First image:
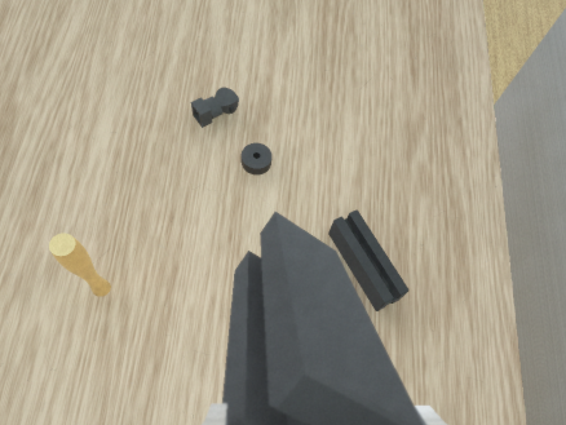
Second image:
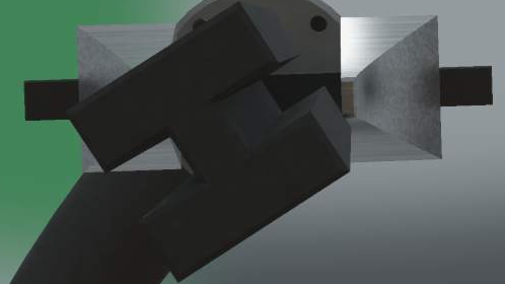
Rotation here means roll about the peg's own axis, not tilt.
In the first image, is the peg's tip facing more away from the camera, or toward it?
Away
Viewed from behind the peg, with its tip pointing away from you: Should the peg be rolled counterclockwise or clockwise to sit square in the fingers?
Counterclockwise
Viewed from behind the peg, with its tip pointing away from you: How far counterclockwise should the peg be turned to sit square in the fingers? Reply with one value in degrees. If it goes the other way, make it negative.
31
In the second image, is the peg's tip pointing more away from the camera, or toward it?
Toward
